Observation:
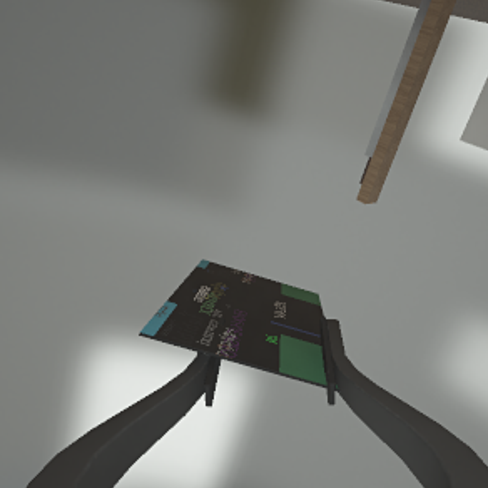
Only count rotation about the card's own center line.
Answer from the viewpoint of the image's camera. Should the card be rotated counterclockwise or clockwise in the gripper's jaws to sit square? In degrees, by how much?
17° counterclockwise
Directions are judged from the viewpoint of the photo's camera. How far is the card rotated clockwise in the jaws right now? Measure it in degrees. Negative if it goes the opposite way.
17
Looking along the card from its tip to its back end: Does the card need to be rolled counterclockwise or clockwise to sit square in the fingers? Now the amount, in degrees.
17° clockwise
